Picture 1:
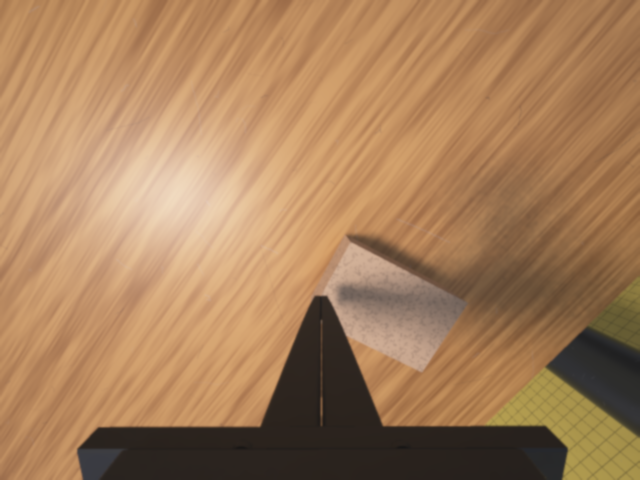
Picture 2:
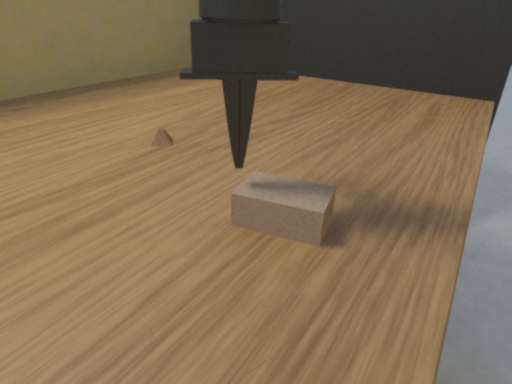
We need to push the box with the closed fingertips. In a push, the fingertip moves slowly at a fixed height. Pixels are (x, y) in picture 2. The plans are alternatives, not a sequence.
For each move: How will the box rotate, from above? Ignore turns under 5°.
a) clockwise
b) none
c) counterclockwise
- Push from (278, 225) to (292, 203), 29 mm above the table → c
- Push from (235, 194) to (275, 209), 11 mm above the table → b
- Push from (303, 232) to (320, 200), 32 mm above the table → c
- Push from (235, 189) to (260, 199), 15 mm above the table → b
